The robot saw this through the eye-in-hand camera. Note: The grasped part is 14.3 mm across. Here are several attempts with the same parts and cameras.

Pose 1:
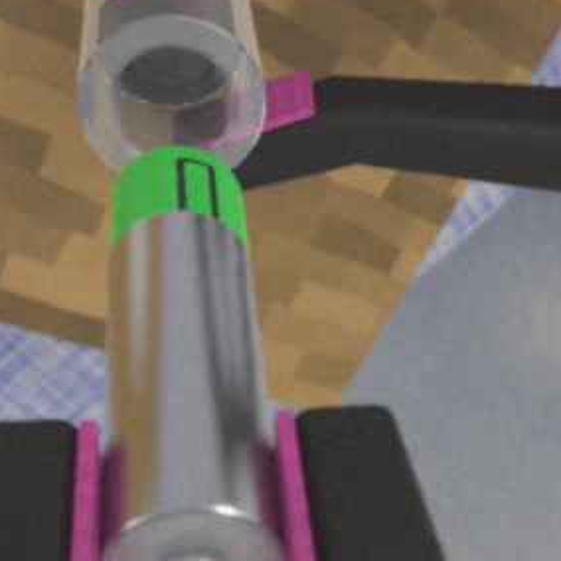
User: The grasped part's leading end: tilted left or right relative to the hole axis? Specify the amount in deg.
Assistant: 0°

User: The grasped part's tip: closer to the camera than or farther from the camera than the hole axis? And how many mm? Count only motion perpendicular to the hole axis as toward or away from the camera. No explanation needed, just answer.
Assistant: 0 mm

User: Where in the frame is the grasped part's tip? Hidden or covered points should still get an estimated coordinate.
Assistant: (176, 202)

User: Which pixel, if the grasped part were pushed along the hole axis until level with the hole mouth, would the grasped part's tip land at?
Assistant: (172, 109)

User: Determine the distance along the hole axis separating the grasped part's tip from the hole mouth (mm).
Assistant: 21

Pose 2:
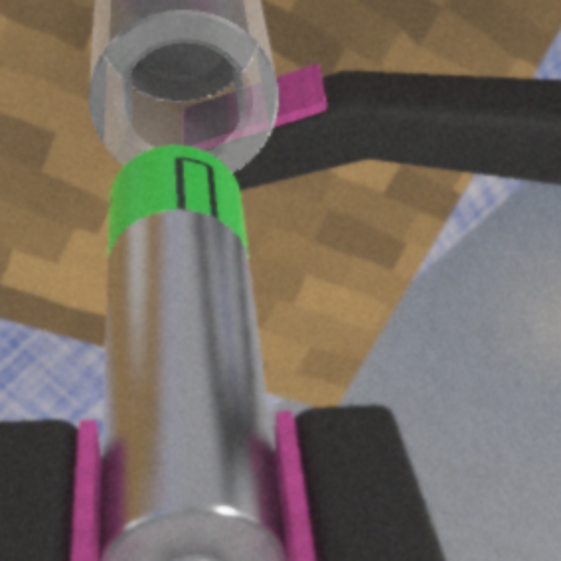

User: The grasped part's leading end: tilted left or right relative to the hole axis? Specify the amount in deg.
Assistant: 0°

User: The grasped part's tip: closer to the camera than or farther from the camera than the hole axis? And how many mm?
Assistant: 0 mm

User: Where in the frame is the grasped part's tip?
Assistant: (175, 201)

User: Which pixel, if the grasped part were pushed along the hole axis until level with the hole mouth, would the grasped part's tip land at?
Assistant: (170, 108)

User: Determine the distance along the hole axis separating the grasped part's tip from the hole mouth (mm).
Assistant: 21

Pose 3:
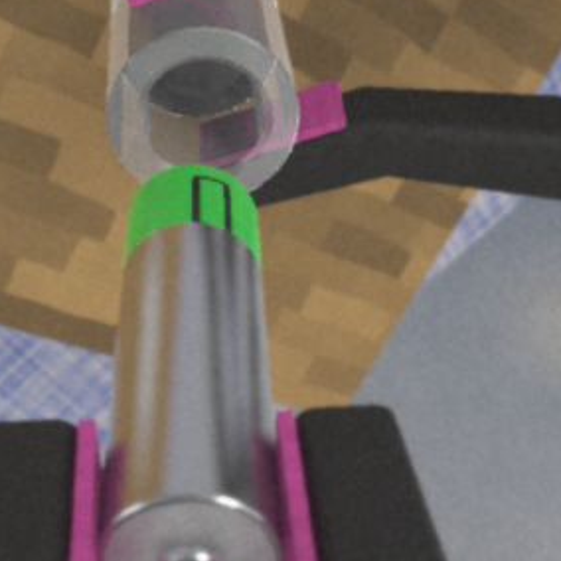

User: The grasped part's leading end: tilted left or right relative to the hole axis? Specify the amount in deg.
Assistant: 2° right

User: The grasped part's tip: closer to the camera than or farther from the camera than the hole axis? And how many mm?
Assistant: 3 mm farther

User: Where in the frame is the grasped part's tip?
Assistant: (193, 221)

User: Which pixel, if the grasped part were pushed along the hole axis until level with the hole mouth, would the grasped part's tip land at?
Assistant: (187, 142)

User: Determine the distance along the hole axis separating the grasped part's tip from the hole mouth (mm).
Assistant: 17

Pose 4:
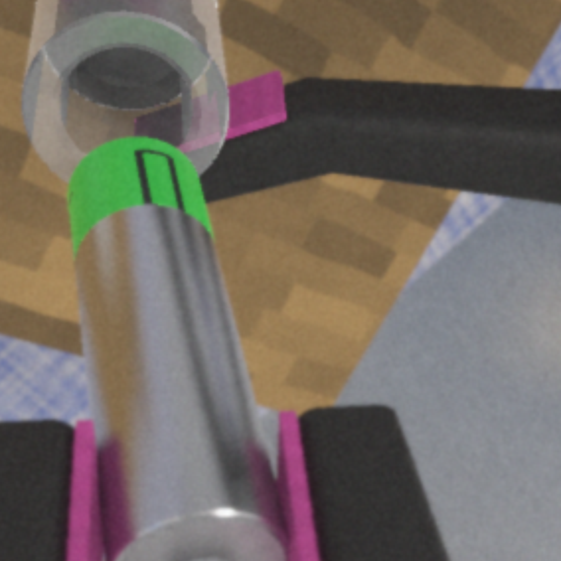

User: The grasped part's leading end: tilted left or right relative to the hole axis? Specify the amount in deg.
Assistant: 6° left

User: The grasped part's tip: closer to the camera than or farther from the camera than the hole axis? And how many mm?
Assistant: 3 mm farther

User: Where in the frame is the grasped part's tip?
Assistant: (134, 193)

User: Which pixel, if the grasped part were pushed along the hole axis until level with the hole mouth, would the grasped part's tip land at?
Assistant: (134, 141)

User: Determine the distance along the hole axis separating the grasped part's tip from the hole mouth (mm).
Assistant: 11

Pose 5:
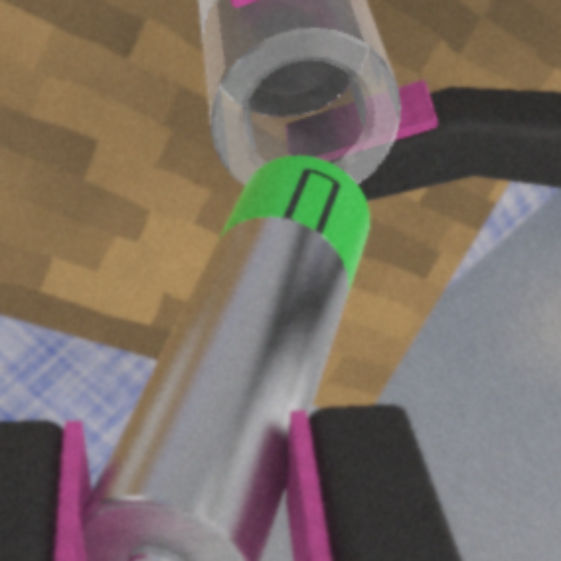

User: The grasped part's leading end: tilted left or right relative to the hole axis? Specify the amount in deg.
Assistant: 18° right

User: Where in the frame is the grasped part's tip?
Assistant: (305, 213)

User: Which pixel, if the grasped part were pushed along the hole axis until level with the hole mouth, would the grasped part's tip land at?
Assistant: (287, 123)

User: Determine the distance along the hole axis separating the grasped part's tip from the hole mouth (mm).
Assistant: 19

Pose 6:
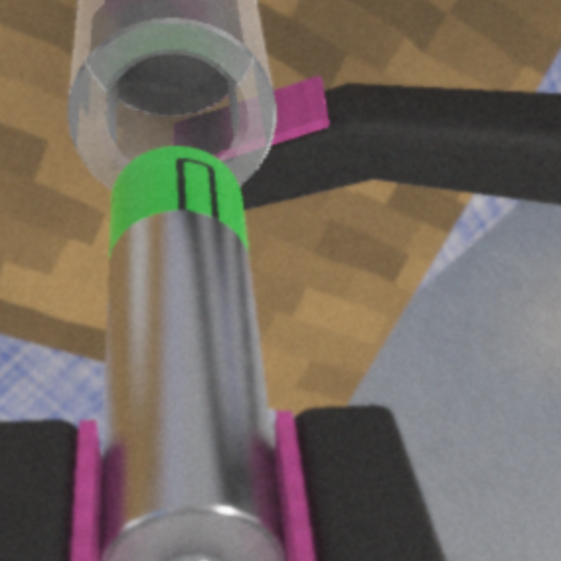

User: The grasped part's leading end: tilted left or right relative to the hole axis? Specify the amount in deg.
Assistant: 0°

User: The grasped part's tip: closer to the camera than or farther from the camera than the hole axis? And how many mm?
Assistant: 5 mm farther

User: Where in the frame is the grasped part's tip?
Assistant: (176, 202)

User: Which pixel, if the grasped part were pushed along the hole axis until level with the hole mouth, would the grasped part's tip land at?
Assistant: (174, 159)

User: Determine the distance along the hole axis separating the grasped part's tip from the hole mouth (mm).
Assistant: 9

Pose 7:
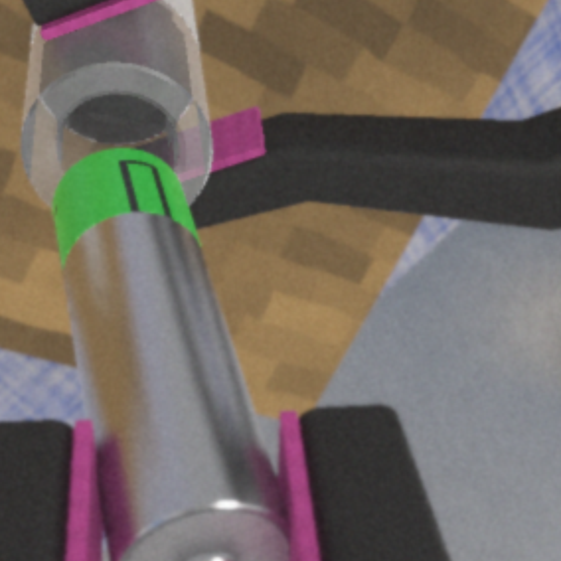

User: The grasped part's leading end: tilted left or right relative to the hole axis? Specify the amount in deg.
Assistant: 7° left

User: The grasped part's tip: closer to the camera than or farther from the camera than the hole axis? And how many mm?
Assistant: 4 mm closer

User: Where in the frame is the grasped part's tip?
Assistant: (118, 205)

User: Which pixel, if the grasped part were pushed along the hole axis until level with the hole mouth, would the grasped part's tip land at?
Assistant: (117, 127)

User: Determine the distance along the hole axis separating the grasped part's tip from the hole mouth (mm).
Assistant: 17
